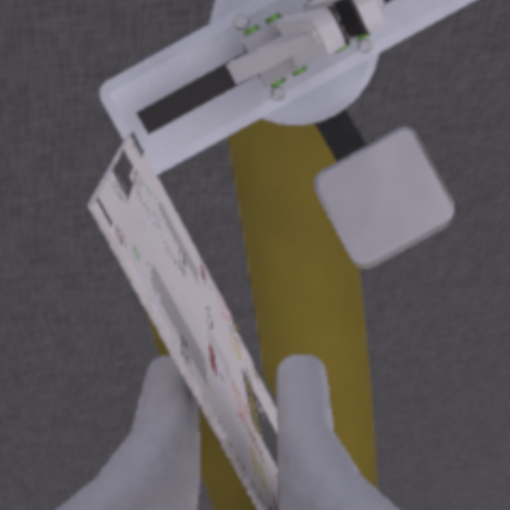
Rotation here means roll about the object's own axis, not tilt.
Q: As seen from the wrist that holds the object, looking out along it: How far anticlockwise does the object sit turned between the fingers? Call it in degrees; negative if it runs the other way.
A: 26
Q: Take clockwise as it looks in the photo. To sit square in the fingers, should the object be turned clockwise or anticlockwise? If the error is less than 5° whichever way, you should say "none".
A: clockwise
